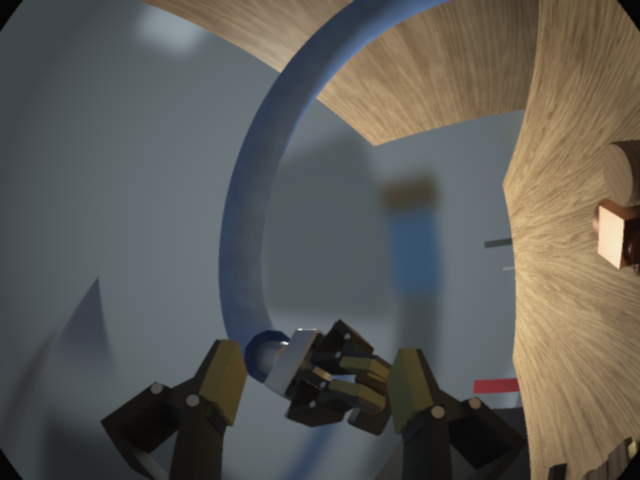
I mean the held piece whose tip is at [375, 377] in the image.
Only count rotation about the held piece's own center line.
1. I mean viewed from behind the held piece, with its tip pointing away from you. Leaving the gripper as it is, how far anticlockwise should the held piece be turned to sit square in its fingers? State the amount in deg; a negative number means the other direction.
-6.7

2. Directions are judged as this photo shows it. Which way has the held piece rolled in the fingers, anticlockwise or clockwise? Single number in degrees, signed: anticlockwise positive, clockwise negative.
-6.7
